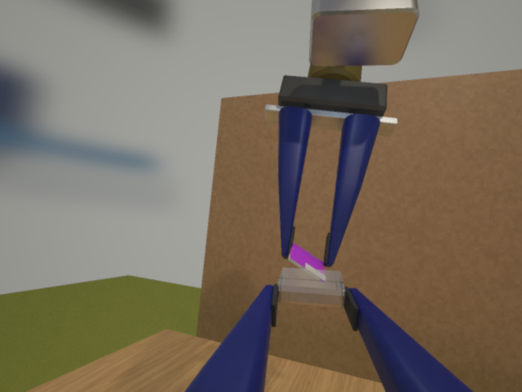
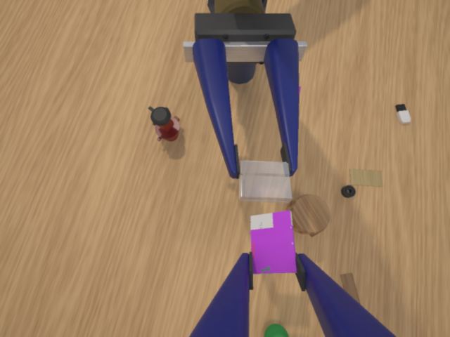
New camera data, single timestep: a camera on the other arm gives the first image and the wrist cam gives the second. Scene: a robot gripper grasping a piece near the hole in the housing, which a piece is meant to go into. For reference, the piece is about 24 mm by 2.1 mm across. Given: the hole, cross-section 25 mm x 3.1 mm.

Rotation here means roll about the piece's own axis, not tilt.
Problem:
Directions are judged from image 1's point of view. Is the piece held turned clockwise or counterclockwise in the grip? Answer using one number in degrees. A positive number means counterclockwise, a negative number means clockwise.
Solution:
-24
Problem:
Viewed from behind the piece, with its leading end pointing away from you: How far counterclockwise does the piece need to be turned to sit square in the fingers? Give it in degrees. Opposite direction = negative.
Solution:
-24
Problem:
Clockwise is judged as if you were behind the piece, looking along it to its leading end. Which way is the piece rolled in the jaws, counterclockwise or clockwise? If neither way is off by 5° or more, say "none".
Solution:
Counterclockwise
